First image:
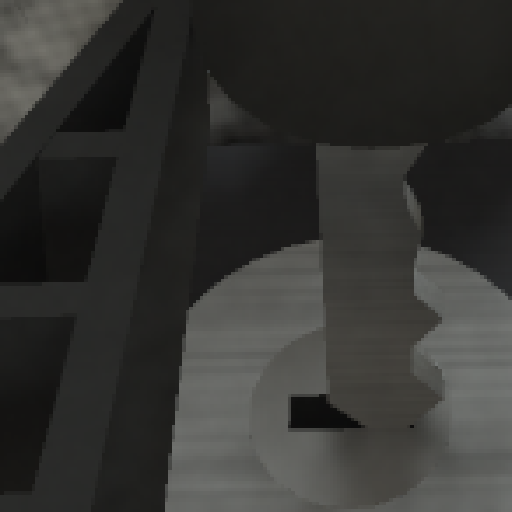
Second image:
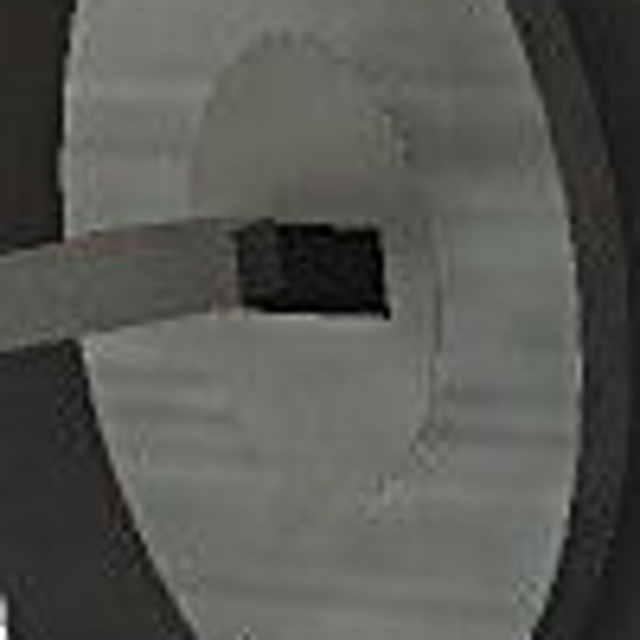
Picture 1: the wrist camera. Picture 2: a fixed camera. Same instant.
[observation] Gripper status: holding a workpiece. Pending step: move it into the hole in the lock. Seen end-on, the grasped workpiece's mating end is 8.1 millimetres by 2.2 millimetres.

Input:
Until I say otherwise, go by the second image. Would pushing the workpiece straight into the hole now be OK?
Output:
Not yet. Tilt the workpiece's rear end 3° toward the top of the picture, pivoting on its tip. Move the workpiece 0.7 mm toward the bottom of the picture and 2.5 mm to the near side. Then slide it straight in.

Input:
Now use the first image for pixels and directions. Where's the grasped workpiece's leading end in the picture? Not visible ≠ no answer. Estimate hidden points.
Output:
(388, 415)

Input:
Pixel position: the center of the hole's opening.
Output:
(350, 411)

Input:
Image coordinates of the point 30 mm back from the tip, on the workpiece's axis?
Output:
(379, 90)

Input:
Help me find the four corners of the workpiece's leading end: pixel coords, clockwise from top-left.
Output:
(370, 402), (405, 401), (406, 429), (370, 430)

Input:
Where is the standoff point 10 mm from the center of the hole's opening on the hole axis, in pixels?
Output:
(346, 317)

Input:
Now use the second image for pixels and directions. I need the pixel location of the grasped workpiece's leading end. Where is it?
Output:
(259, 251)

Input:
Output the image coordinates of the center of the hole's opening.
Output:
(311, 269)

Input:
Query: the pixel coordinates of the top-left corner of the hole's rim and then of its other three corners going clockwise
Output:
(233, 221), (381, 227), (391, 318), (242, 310)

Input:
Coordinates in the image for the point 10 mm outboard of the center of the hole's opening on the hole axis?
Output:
(1, 311)

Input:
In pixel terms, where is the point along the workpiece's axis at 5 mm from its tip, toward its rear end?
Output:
(107, 279)

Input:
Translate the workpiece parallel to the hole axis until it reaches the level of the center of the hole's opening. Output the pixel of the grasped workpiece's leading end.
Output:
(265, 250)

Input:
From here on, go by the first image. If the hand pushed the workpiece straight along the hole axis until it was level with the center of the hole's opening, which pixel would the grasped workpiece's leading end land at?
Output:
(388, 417)
